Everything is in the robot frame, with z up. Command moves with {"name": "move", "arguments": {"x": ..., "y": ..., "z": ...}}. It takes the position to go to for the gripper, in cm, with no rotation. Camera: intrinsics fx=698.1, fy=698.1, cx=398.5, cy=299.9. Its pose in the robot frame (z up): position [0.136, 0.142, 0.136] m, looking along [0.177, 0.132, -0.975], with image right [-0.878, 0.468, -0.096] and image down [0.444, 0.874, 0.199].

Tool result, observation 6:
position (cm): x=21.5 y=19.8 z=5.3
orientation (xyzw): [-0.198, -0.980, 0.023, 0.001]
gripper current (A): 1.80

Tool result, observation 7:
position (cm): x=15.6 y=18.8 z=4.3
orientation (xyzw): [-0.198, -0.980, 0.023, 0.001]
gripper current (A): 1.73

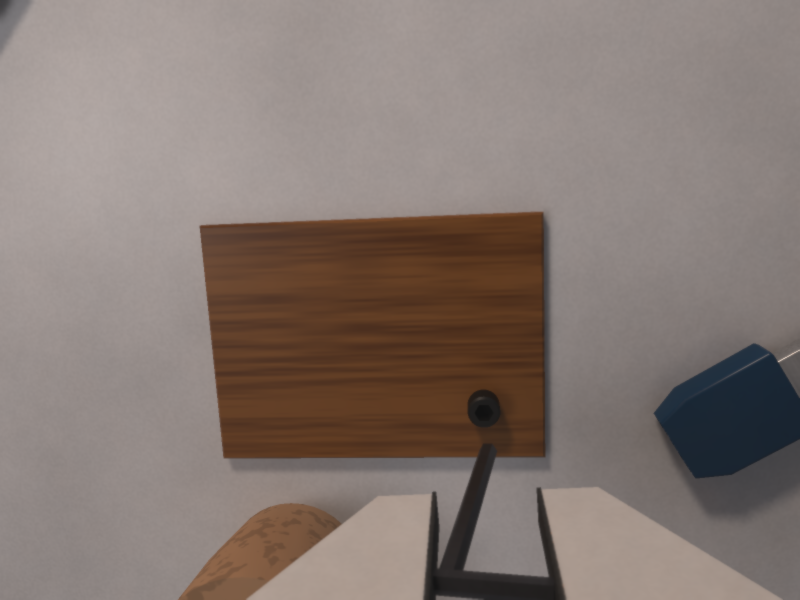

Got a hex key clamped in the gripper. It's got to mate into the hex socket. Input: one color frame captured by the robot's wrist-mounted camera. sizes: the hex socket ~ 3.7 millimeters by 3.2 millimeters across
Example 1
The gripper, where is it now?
x=15.6 y=18.8 z=4.3

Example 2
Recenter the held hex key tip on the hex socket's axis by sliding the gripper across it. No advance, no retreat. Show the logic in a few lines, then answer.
Now at x=15.6 y=18.8 z=4.3
Move by x=0.0 y=-0.1 z=0.0
x: 15.6 + 0.0 = 15.6
y: 18.8 - 0.1 = 18.7
z: 4.3 + 0.0 = 4.3
Answer: {"name": "move", "arguments": {"x": 15.6, "y": 18.7, "z": 4.3}}

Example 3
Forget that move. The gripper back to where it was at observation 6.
{"name": "move", "arguments": {"x": 21.5, "y": 19.8, "z": 5.3}}

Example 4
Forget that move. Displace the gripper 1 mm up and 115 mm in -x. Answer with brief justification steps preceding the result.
Now at x=15.6 y=18.8 z=4.3
Move by x=-11.5 y=0.0 z=0.1
x: 15.6 - 11.5 = 4.1
y: 18.8 + 0.0 = 18.8
z: 4.3 + 0.1 = 4.4
Answer: {"name": "move", "arguments": {"x": 4.1, "y": 18.8, "z": 4.4}}

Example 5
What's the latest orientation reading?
[-0.198, -0.980, 0.023, 0.001]
